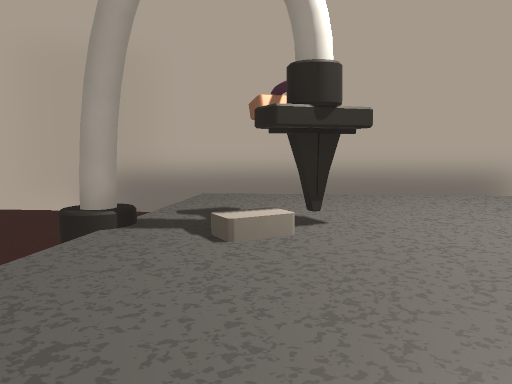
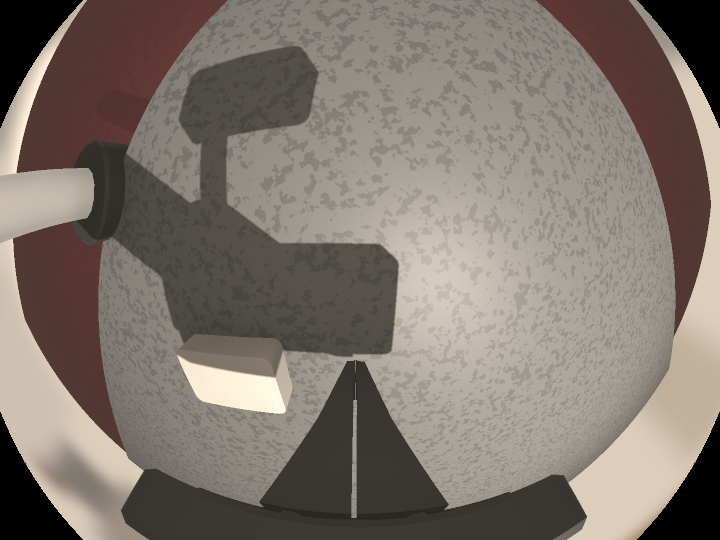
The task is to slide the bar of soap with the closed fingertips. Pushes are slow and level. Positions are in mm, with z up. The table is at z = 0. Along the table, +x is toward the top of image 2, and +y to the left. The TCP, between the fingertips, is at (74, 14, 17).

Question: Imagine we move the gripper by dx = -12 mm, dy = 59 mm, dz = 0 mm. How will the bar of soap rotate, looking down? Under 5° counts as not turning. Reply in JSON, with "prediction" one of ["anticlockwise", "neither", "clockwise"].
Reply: {"prediction": "neither"}

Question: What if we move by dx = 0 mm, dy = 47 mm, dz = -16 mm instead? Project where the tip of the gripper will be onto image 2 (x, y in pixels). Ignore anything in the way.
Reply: (286, 351)

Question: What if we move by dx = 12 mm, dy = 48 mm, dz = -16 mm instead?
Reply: (282, 336)
